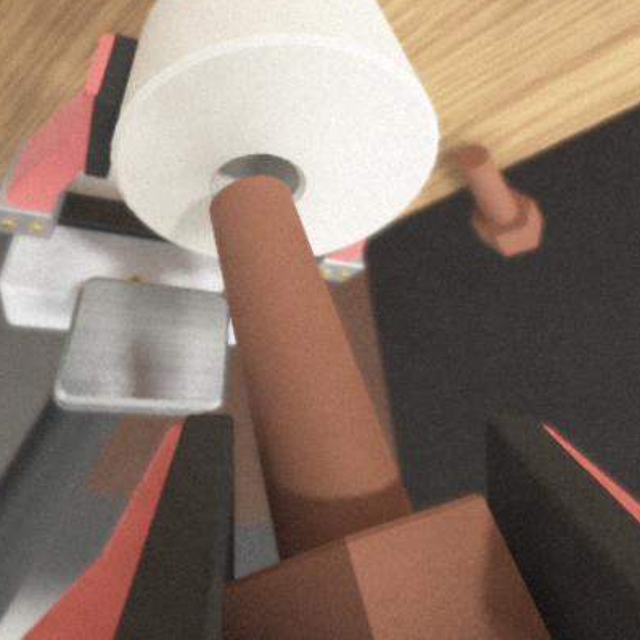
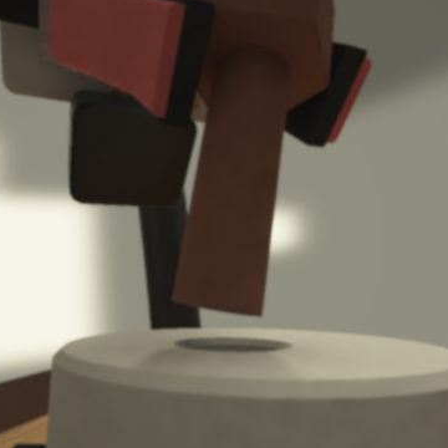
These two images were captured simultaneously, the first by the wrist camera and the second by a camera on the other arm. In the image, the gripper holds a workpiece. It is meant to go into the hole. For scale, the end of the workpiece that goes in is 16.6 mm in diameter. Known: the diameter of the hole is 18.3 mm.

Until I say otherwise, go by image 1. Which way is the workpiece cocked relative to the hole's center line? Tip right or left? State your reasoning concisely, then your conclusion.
Tip at (250, 204)
50 mm back along its center line: (344, 526)
If it were straight, that would be at (268, 542)
The difference has a component of 77.3 px right
At about 8.44 px/mm, that's 77.3 / 8.44 = 9.2 mm
Its rear end leans asin(9.2 / 50) = 11° that way, so its tip points left
=> Left
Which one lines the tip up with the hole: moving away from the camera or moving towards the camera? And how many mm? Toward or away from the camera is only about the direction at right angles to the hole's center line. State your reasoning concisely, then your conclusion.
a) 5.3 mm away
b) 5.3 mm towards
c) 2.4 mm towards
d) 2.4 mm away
Image 1: tip at (250, 204), hole at (257, 188)
Image 2: tip at (216, 308), hole at (231, 343)
Let g be the gap along the axis, d the offset away from image 1's camera, and s the offset to the right in image 1
s ≈ -1.7 mm
In image 1 it looks 3.1 mm out along the axis: 0.76 g + 0.65 d + 0.01 s = 3.1
In image 2 it looks 6.2 mm out along the axis: 0.99 g - 0.1 d + 0.06 s = 6.2
Solving: g = 6.1 mm, d = -2.4 mm
=> d
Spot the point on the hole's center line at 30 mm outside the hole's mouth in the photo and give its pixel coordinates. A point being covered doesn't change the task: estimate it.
(267, 328)
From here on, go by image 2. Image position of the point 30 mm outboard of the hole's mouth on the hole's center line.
(228, 182)
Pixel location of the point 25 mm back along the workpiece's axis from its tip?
(235, 184)
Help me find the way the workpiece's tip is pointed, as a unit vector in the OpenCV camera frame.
[-0.17, 0.95, -0.24]
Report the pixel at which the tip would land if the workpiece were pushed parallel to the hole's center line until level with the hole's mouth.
(216, 342)
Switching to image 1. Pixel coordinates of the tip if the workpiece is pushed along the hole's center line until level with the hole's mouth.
(249, 181)
